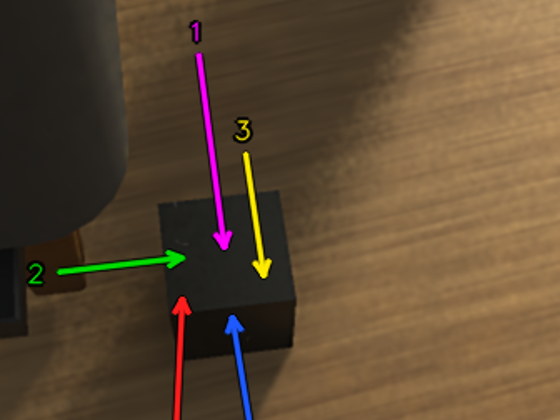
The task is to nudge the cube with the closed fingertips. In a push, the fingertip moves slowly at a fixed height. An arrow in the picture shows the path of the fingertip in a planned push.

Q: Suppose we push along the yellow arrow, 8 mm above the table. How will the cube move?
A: It slides, and turns clockwise by about 30° (seen from above).

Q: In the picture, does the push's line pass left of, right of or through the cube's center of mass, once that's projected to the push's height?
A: Right of it

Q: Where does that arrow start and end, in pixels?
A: From (245, 154) to (263, 275)
